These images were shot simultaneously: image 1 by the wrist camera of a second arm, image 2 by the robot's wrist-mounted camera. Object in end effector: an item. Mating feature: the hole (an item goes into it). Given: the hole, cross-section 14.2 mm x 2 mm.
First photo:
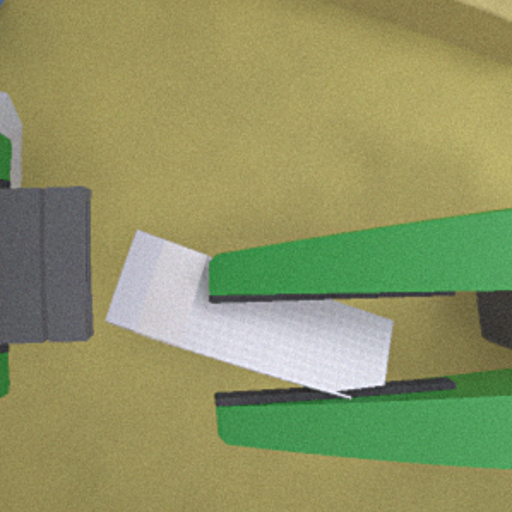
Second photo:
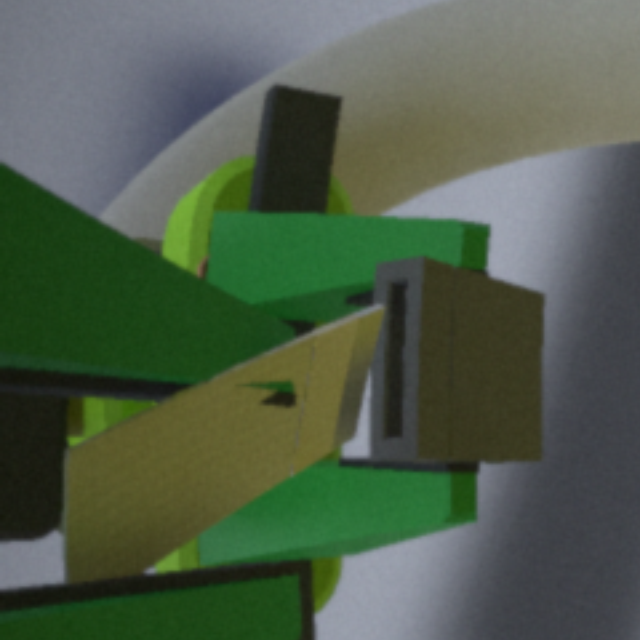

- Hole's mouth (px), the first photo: (87, 263)
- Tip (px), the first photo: (121, 274)
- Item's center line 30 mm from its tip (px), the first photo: (336, 347)
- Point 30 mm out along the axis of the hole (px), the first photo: (317, 257)
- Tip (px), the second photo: (366, 371)
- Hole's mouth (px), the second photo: (394, 358)
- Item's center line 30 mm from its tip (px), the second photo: (137, 497)
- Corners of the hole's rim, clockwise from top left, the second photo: (390, 282), (405, 280), (401, 437), (385, 438)
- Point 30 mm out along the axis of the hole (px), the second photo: (156, 322)
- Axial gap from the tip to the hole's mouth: 4 mm
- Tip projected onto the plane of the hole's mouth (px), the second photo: (395, 375)
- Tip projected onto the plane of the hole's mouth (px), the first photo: (87, 275)
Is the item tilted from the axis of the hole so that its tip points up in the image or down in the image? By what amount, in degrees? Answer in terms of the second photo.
Up, 19°
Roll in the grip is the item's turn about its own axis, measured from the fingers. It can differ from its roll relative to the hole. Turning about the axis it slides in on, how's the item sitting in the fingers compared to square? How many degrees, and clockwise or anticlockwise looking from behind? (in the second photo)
29 degrees clockwise
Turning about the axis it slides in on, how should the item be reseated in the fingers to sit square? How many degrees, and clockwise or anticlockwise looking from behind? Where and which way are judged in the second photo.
29 degrees anticlockwise
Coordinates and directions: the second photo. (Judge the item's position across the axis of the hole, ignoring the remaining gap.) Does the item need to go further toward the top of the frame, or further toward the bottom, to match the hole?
Further toward the top
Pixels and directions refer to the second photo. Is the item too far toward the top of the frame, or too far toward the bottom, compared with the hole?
Too far toward the bottom
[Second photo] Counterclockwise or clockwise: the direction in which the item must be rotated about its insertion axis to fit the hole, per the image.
counterclockwise
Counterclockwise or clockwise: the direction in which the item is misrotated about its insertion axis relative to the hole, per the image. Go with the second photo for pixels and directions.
clockwise
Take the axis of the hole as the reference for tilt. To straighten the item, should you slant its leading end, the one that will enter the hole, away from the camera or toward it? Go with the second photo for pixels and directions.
toward
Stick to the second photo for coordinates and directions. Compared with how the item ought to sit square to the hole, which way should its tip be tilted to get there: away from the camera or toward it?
Toward it
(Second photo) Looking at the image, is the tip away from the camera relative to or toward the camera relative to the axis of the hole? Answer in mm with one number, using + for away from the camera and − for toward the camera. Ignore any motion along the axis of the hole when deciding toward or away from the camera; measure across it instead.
0
